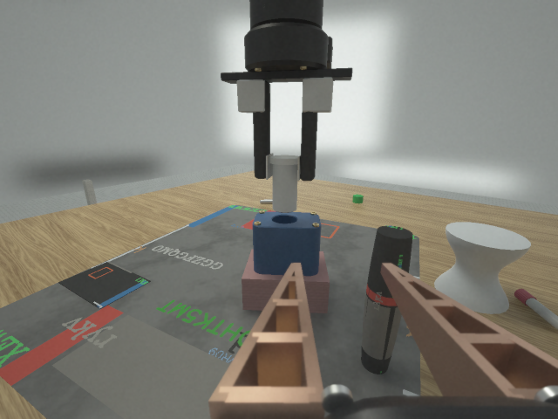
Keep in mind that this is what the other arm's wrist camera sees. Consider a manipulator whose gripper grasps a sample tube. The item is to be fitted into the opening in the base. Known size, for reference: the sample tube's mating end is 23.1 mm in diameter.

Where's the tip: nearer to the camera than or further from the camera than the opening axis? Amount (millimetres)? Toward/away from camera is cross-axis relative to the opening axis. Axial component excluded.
Hard to tell from this view: probably between 8 mm nearer and 4 mm further. I'd look again from closer, or from another side.
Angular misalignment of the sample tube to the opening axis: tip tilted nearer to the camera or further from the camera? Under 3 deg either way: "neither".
neither
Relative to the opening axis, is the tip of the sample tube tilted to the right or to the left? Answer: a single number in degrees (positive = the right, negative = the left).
0.1
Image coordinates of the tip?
(284, 209)
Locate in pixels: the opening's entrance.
(284, 218)
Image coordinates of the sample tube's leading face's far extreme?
(284, 206)
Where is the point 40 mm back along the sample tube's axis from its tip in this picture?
(285, 167)
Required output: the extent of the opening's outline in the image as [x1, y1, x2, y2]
[272, 214, 296, 223]
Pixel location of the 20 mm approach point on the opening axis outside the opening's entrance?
(284, 198)
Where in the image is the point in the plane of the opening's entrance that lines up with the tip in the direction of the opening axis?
(284, 218)
